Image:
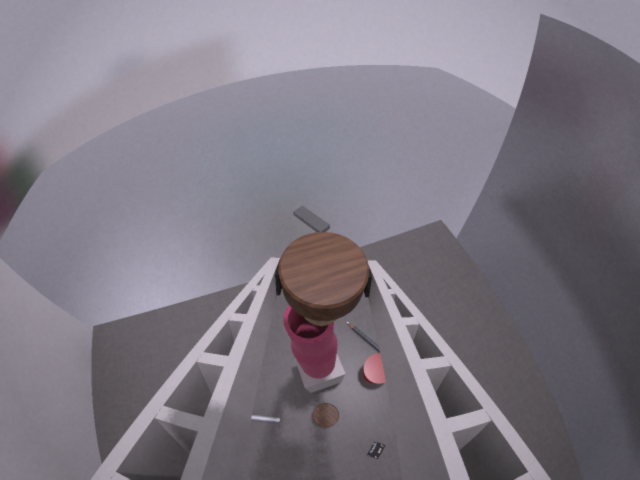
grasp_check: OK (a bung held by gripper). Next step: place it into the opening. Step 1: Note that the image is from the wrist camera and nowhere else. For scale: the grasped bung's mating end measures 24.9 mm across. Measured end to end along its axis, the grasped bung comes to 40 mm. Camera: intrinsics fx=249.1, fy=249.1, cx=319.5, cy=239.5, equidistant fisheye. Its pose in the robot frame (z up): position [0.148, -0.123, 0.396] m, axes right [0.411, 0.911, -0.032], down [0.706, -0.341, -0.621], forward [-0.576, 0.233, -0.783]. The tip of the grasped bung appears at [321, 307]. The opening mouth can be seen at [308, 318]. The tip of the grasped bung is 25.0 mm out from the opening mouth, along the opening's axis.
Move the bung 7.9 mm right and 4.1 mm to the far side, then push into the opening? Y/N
No. That move goes the wrong way. Tilt the bung's upper end 3.1° left, pivoting on its tip. Move the bung 7.9 mm left and 4.1 mm to the far side. Then guide it straight in.
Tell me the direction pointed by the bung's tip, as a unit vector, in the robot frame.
[-0.02, -0.05, -1.00]
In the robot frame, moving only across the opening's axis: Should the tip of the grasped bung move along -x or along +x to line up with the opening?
-x
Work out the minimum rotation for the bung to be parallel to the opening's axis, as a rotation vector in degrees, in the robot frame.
[3, -1, 0]
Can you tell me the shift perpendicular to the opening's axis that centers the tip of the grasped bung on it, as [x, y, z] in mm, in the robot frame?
[-6.2, -6.5, 0.0]
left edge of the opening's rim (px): [287, 321]
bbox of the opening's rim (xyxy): [287, 299, 329, 338]
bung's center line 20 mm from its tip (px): [322, 289]
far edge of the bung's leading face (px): [318, 289]
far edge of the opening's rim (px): [306, 299]
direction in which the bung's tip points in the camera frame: [-0.02, 0.62, 0.78]
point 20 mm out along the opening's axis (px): [306, 305]
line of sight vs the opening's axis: 20.8°
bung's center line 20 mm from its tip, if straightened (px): [320, 289]
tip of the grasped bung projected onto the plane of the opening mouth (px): [322, 322]
